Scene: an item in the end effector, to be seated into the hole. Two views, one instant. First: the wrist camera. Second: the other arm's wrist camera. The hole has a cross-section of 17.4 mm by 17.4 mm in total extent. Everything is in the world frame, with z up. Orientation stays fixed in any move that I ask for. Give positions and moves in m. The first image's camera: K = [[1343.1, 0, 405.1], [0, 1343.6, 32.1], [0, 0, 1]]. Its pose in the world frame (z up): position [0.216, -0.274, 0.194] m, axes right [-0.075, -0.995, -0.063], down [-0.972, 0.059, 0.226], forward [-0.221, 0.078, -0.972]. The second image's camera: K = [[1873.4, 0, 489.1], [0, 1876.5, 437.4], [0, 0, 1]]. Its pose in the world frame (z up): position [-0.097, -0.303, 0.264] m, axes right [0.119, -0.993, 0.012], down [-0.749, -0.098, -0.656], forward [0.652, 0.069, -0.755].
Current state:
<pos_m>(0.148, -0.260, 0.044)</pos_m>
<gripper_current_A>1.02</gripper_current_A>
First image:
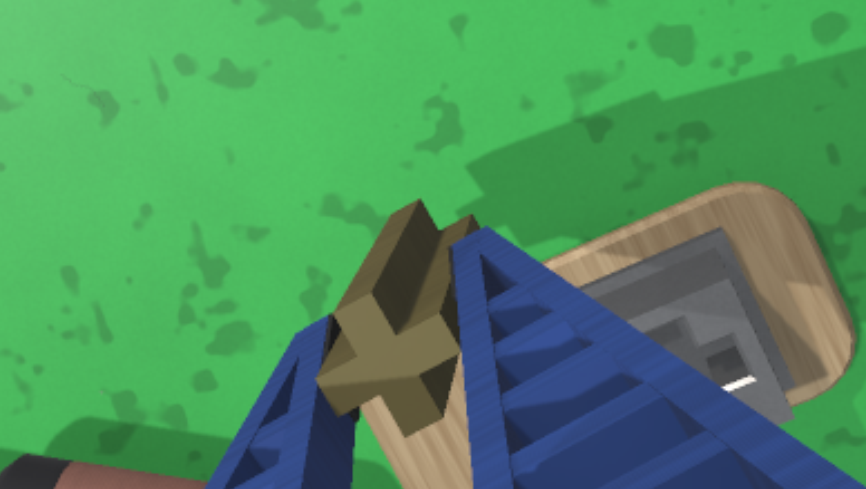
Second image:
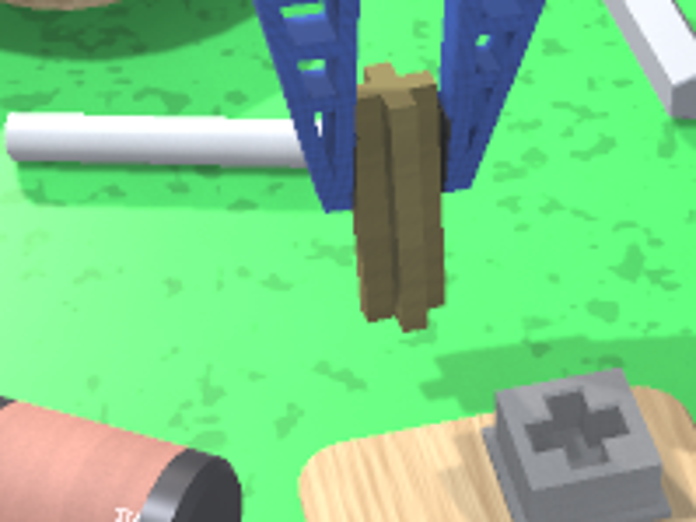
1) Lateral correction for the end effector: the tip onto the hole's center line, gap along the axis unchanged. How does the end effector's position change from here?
(-0.022, -0.034, 0.000)
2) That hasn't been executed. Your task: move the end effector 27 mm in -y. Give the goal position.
(0.148, -0.287, 0.044)
